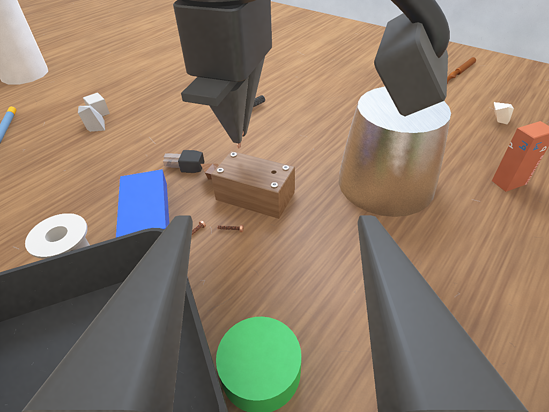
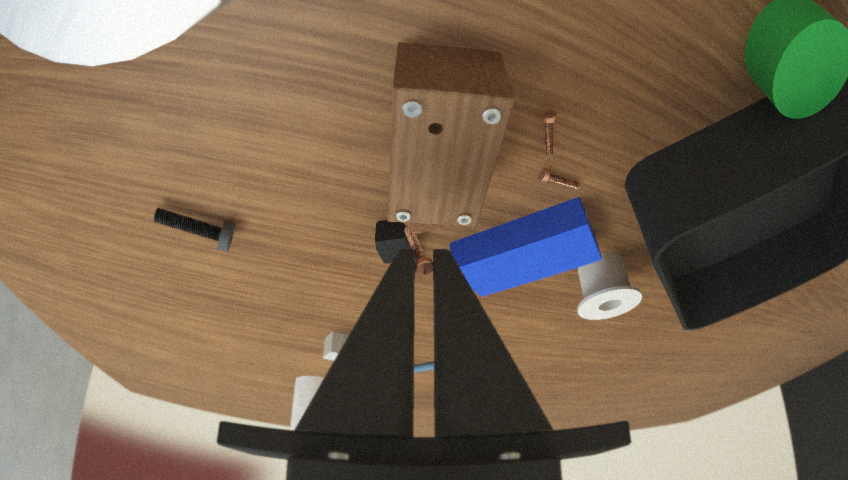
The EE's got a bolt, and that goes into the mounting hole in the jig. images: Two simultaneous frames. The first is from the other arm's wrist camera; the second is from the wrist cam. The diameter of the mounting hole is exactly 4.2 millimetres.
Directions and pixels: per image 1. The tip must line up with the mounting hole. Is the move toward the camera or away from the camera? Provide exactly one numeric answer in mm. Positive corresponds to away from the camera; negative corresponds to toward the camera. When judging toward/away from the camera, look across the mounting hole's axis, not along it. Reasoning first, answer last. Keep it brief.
Image 1: tip at [238, 146], mounting hole at [273, 172]
Image 2: tip at [408, 229], mounting hole at [435, 128]
Let g be the gap along the axis, d the offset away from image 1's camera, and s the offset to the right in image 1
s ≈ -25.5 mm
In image 1 it looks 20.7 mm out along the axis: 0.77 g + 0.63 d + 0.04 s = 20.7
In image 2 it looks -9.5 mm across the axis (right is positive): -0.93 d - 0.35 s = -9.5
Solving: g = 12.0 mm, d = 19.8 mm
So: -19.8
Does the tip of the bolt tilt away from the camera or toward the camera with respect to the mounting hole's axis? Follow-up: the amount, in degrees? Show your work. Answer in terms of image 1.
Tip at [238, 146]
10 mm back along its center line: [239, 139]
If it were straight, that would be at [237, 135]
The difference has a component of 2.6 px toward the camera
At about 0.75 px/mm, that's 2.6 / 0.75 = 3.5 mm
Its back end leans asin(3.5 / 10) = 20° that way, so its tip points away from the camera
So: Away, 20 degrees
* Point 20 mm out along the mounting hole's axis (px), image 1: [273, 150]
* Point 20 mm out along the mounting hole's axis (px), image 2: [437, 179]
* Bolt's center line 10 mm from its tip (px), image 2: [416, 248]
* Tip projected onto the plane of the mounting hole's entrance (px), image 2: [409, 201]
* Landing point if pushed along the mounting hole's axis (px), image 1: [240, 158]
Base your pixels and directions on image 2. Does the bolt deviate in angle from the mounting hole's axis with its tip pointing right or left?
Left
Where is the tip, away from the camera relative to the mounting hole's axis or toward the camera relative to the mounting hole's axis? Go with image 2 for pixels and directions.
Away
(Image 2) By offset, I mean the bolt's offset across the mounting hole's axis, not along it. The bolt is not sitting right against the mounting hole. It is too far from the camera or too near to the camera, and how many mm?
Too far from the camera, by 31.4 mm.
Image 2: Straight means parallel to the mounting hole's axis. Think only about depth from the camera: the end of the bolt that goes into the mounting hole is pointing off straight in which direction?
Away from the camera
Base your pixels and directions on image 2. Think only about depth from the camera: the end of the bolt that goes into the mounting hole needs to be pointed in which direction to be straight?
Toward the camera
